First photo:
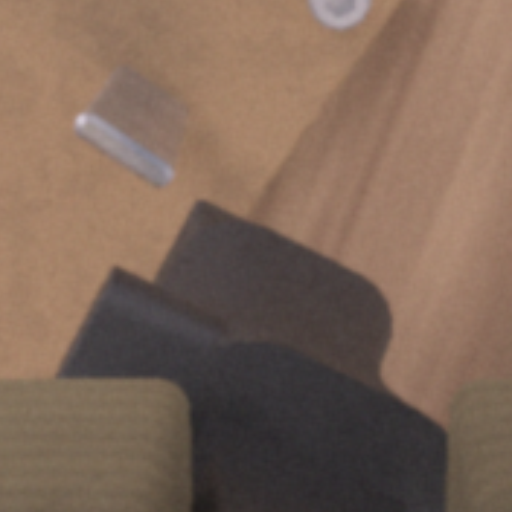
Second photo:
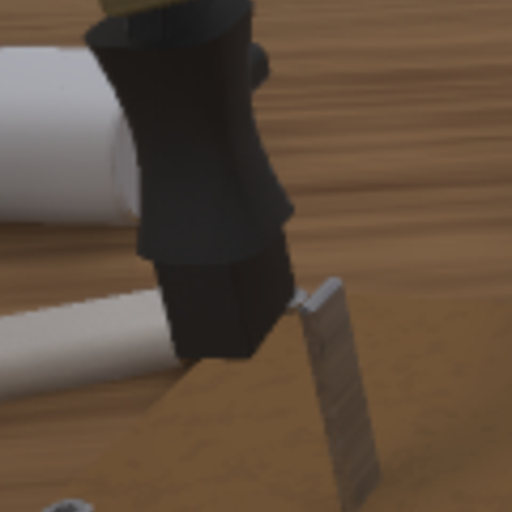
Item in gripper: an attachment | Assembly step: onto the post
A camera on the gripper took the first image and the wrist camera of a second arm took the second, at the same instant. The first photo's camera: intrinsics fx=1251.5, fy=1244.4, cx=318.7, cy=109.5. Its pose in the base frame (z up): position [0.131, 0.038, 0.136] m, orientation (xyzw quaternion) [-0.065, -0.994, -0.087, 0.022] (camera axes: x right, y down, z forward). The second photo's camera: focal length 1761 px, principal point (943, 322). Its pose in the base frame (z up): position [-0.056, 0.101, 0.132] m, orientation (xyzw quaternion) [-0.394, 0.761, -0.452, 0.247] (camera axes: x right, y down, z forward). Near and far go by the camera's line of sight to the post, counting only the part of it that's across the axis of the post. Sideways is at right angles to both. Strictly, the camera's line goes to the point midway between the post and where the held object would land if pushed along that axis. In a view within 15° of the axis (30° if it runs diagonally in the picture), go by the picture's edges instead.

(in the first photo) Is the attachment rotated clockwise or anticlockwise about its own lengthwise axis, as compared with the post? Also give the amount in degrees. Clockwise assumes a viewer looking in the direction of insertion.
anticlockwise, 7.0°
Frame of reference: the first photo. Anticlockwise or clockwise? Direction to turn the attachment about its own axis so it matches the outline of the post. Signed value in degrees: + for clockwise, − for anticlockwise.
7.0
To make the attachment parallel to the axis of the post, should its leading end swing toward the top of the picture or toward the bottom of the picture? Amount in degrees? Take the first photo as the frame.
up, 0.5°
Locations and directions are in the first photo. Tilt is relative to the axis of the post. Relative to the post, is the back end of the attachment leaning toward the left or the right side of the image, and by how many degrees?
Toward the right side, 2.3 degrees
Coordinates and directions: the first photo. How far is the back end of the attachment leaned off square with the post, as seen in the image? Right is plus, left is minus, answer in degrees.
2.3°
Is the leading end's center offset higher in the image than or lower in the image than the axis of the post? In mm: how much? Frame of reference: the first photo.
lower, 10.2 mm
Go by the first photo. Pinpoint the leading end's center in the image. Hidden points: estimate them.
(258, 284)
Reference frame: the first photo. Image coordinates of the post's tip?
(123, 152)
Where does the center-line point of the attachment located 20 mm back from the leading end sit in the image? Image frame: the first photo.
(273, 378)
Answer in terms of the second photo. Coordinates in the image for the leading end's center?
(238, 325)
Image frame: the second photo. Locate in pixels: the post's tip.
(320, 291)
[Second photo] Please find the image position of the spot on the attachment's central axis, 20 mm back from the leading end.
(202, 163)
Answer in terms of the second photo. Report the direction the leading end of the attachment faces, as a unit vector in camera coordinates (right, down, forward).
[-0.01, 0.87, 0.50]
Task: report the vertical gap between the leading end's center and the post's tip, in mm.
3.0 mm
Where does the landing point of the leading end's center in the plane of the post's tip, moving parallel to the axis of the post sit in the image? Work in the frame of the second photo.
(244, 349)
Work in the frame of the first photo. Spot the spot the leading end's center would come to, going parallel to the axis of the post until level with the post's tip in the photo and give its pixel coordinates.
(258, 273)
